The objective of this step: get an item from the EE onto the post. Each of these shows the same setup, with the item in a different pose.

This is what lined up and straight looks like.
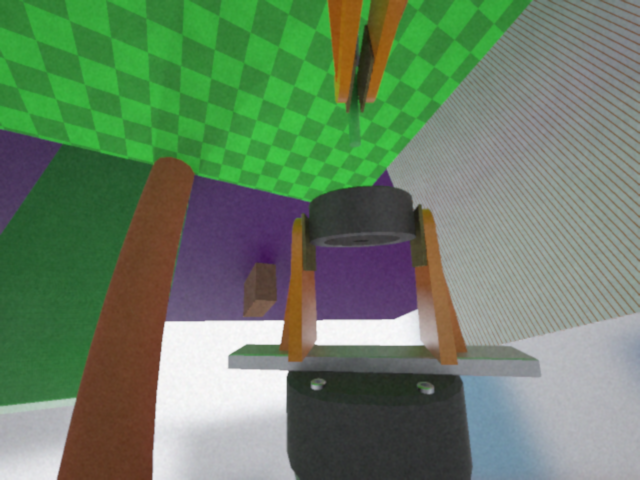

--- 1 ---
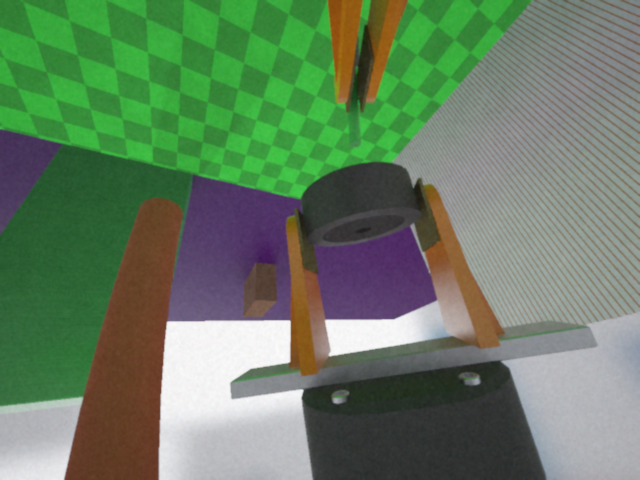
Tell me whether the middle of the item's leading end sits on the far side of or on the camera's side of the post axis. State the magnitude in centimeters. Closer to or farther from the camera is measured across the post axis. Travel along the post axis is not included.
camera's side, 0.82 cm
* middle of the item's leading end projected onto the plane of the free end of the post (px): [350, 135]
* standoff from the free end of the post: 2.51 cm

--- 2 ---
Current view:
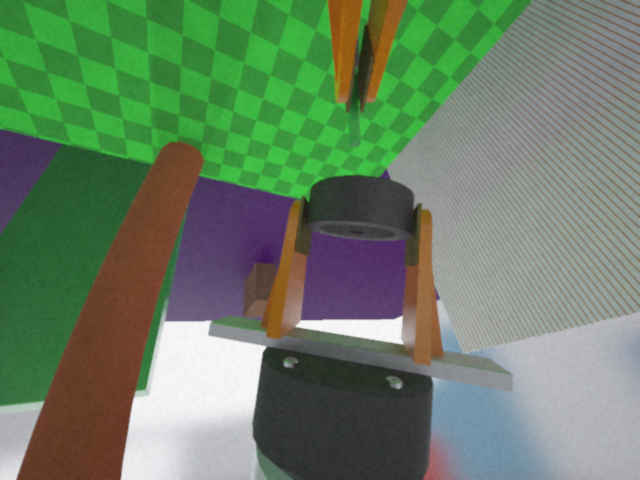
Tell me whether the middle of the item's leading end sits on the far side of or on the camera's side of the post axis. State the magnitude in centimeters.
camera's side, 0.11 cm
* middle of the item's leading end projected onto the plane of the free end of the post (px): [357, 143]
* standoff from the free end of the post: 2.42 cm

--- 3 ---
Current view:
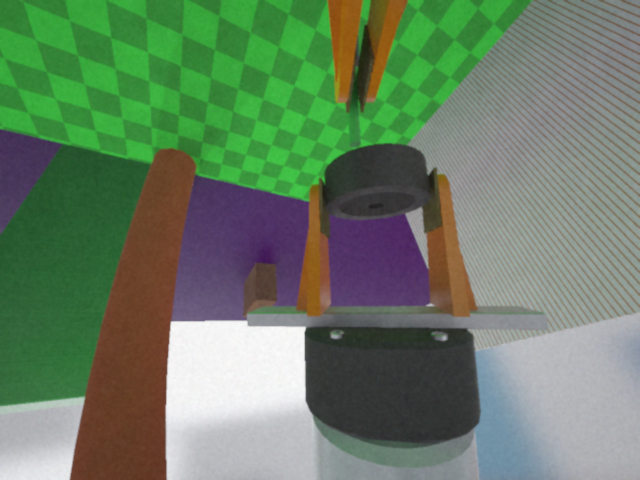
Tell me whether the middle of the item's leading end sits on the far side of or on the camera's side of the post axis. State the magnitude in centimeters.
far side, 0.21 cm
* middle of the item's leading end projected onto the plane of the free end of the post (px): [371, 144]
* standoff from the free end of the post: 1.24 cm

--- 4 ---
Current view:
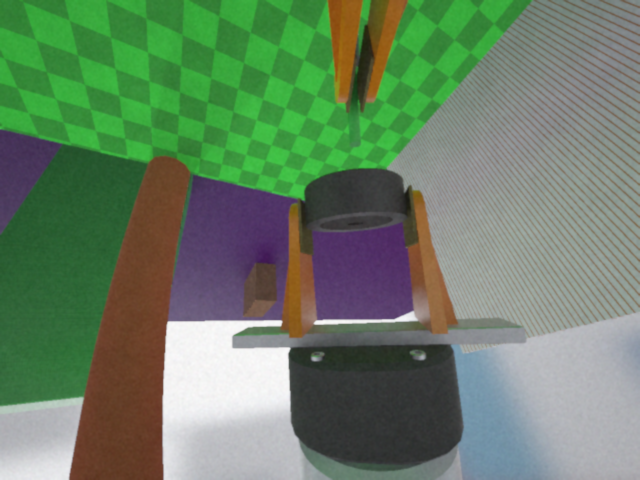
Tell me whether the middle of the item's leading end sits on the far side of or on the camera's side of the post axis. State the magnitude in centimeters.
far side, 0.25 cm
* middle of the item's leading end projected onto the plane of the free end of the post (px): [350, 147]
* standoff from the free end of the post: 1.94 cm

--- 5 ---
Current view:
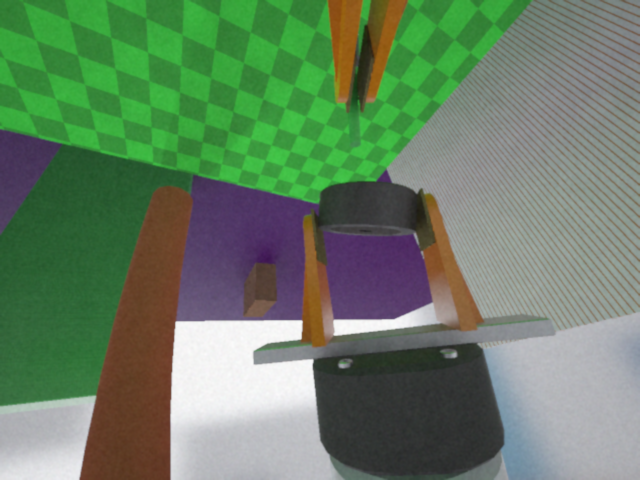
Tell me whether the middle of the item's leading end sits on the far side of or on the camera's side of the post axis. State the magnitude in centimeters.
far side, 0.72 cm
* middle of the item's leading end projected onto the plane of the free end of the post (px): [363, 151]
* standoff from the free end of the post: 2.22 cm

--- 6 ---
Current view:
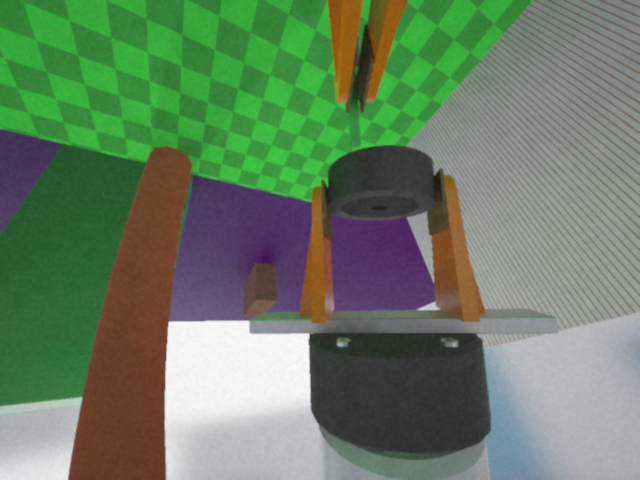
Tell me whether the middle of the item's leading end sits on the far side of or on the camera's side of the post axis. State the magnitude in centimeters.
camera's side, 0.01 cm
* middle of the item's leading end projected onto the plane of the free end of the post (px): [376, 141]
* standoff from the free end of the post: 1.41 cm

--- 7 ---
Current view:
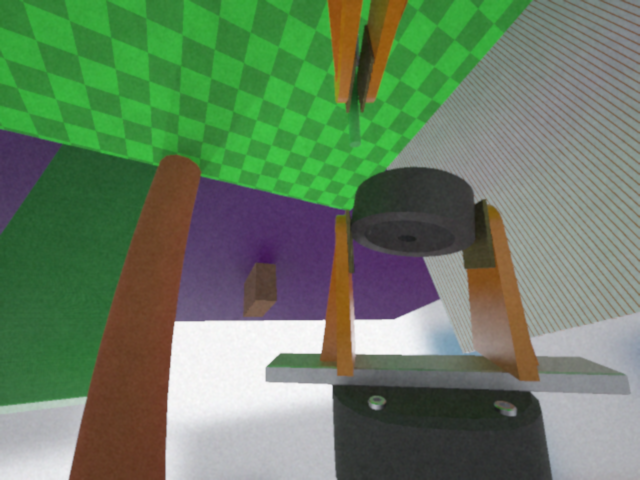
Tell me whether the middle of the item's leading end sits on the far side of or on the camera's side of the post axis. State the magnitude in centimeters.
camera's side, 0.35 cm
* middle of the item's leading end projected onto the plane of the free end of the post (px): [403, 132]
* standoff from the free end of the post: 2.97 cm
